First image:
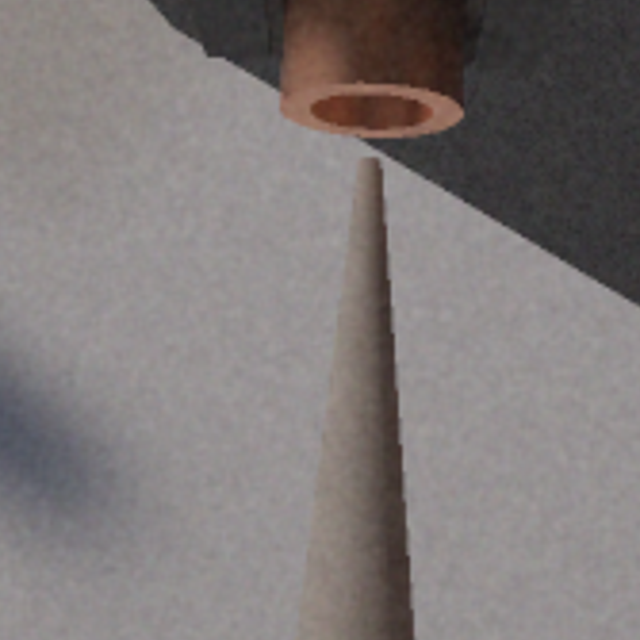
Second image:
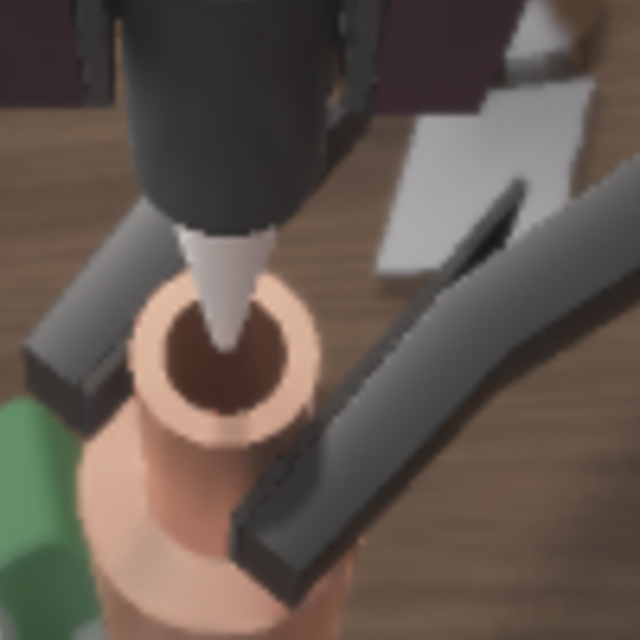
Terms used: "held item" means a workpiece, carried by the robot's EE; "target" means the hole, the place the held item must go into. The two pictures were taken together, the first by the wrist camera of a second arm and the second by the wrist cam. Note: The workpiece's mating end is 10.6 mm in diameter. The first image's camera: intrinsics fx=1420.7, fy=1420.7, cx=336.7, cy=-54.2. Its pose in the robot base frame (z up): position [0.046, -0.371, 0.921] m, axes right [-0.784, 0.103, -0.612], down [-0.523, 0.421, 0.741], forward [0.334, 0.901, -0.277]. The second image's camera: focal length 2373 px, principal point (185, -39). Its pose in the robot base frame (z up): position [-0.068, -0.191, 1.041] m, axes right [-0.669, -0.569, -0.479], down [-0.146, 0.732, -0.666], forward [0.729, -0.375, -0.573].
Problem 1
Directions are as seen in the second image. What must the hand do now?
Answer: It's lined up and straight, so guide it straight in.
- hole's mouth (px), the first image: (371, 112)
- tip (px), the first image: (370, 160)
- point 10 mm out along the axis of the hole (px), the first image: (368, 220)
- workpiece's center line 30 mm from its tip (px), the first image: (359, 518)
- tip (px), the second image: (225, 338)
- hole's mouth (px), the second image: (225, 353)
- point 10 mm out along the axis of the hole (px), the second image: (225, 319)
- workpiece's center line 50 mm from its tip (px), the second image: (227, 121)
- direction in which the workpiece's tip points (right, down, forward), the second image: [0.01, 0.44, 0.90]
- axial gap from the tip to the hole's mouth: 0.0045 m
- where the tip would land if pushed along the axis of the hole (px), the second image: (225, 353)
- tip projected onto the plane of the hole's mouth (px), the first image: (371, 112)
